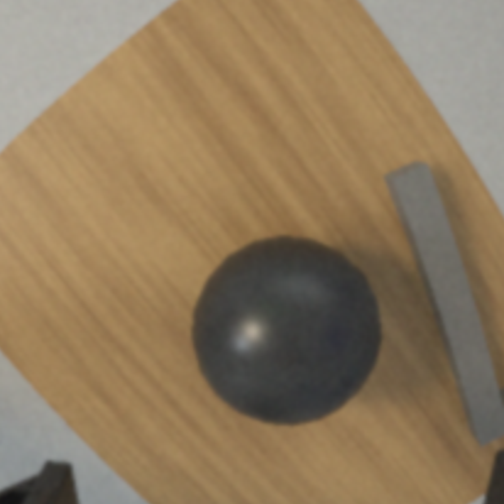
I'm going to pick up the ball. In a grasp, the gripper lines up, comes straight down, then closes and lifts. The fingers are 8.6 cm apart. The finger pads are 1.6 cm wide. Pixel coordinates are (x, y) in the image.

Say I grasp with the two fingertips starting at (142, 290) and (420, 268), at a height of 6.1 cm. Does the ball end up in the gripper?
No.
